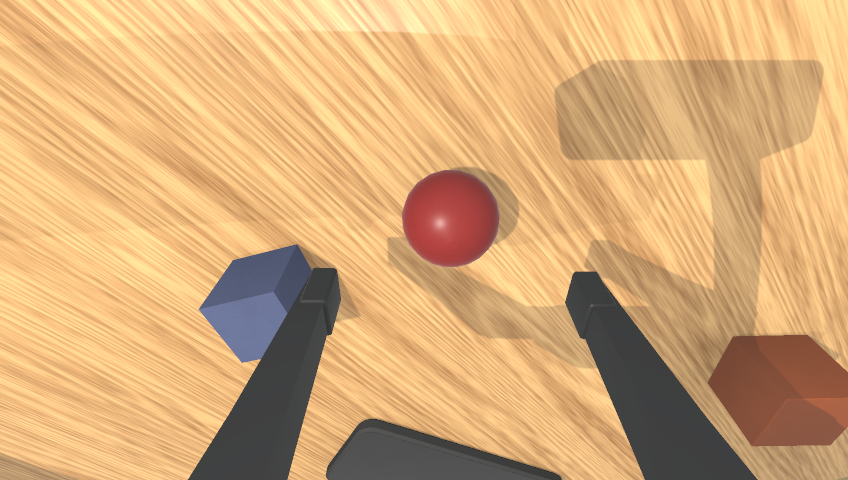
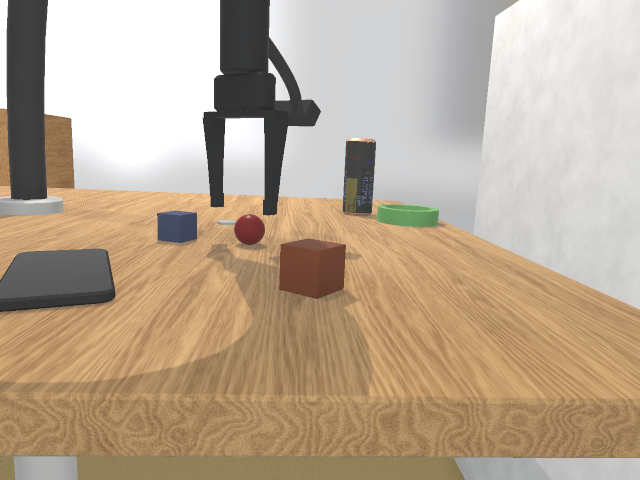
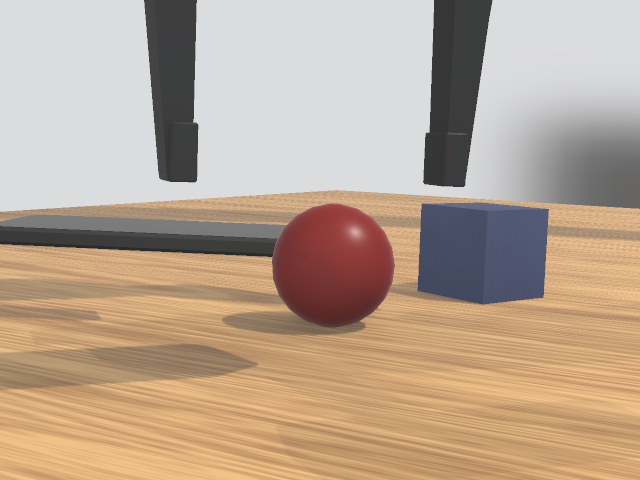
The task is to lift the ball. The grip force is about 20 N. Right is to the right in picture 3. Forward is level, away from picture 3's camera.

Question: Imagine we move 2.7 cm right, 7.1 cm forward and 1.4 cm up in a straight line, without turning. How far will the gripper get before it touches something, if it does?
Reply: All the way
